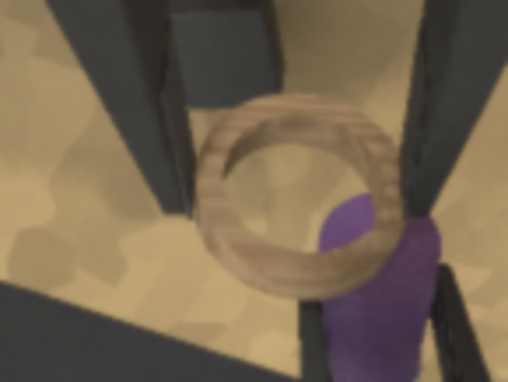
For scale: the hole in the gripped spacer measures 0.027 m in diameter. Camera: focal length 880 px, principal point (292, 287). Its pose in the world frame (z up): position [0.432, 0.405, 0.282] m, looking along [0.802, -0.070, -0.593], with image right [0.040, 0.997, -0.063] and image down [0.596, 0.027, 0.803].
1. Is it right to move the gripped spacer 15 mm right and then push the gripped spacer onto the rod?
Not yet. Tilt the gripped spacer's rear end 11° left, pivoting on its leading end. Then make that move, and slide it straight on.
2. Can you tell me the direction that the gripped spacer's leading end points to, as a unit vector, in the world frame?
[0.97, -0.19, -0.15]
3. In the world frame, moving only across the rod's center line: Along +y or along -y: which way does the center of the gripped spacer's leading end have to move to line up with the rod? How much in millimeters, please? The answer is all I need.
+y, 15 mm
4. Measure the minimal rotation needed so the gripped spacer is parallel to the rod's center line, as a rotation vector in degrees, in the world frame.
[2, 1, 11]
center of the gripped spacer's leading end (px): (297, 207)
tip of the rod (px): (379, 243)
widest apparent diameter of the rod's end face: 124 px
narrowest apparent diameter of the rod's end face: 107 px
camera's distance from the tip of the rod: 16.4 cm
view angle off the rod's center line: 30°
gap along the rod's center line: 14 mm
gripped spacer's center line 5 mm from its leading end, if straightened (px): (296, 191)
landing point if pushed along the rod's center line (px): (301, 247)
